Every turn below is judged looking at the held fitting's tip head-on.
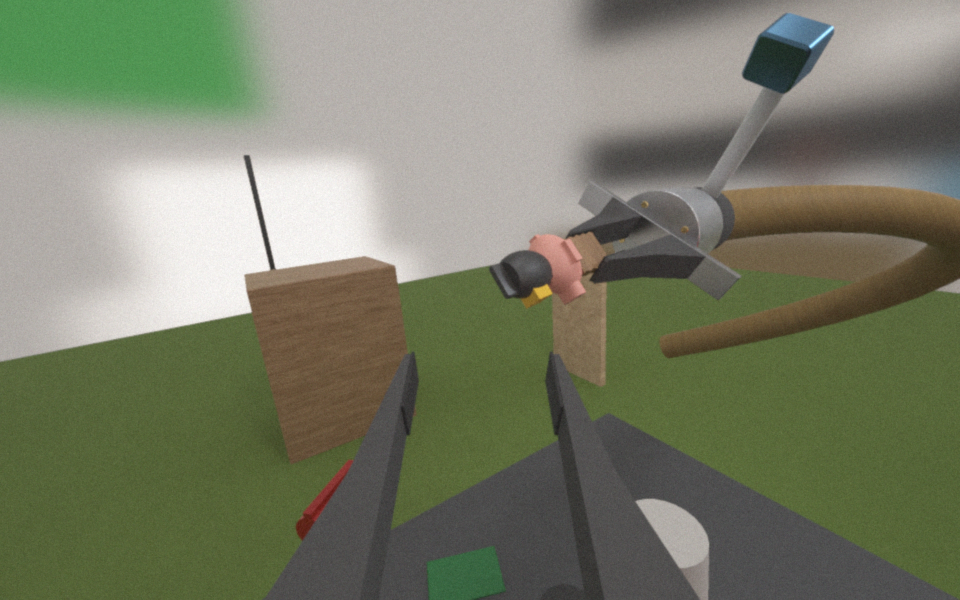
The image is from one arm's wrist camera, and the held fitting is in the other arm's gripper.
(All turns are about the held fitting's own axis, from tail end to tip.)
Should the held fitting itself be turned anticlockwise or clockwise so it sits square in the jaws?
anticlockwise
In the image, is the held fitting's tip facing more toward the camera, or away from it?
toward
